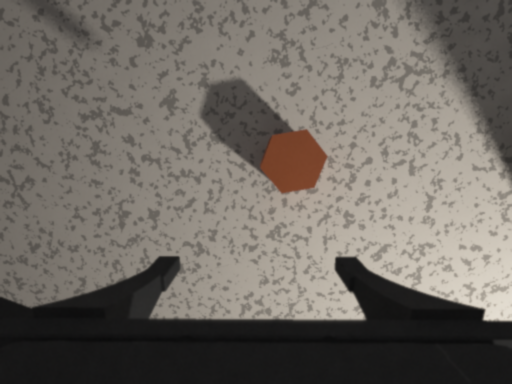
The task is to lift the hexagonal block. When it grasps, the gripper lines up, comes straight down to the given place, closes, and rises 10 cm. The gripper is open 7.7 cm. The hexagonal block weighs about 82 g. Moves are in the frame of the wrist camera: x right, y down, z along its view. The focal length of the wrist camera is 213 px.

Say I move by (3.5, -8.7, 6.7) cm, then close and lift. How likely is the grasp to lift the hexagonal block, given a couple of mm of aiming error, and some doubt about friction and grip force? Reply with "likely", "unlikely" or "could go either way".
unlikely

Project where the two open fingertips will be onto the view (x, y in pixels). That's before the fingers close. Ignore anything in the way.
(252, 128) and (347, 128)

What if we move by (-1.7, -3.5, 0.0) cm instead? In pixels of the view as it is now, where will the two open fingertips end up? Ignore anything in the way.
(146, 193) and (300, 193)

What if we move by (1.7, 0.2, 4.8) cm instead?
(227, 244) and (333, 244)

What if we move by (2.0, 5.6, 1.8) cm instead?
(225, 348) and (357, 349)

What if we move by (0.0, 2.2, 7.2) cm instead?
(211, 259) and (302, 260)
